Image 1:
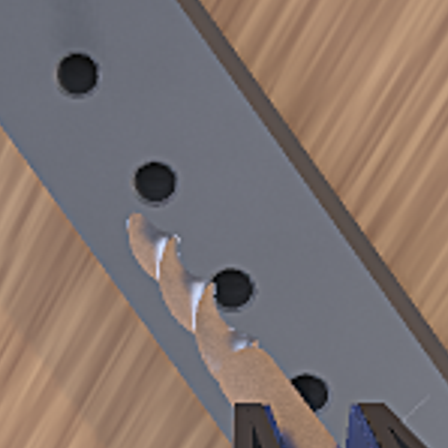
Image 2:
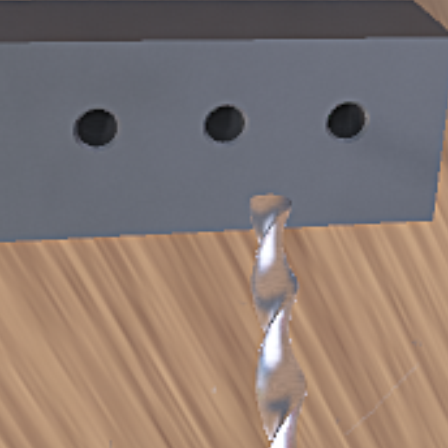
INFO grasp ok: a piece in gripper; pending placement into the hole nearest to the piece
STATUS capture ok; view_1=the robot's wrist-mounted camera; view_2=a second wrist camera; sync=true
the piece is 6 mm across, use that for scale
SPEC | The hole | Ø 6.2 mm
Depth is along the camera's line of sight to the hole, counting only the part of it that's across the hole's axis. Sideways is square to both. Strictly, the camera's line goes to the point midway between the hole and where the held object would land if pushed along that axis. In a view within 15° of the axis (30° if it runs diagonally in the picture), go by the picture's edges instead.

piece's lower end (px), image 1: (144, 229)
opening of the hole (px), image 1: (154, 183)
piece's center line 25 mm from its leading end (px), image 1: (200, 308)
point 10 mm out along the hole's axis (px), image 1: (150, 206)
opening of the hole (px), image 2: (225, 125)
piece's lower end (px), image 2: (270, 201)
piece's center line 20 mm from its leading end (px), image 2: (277, 314)
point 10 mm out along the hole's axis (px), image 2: (239, 153)
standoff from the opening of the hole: 2.3 cm
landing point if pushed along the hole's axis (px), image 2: (234, 131)
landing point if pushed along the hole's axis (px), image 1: (154, 172)
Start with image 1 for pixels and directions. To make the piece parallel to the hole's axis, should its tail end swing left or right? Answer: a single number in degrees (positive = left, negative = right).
+18
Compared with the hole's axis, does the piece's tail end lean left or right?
right
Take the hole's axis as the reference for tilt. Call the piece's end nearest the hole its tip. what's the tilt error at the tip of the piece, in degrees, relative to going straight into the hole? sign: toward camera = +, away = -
-3°
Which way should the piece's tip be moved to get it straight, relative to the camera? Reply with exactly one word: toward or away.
toward
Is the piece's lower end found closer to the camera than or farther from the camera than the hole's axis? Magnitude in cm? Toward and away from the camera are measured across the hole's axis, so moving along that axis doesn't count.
0.2 cm closer
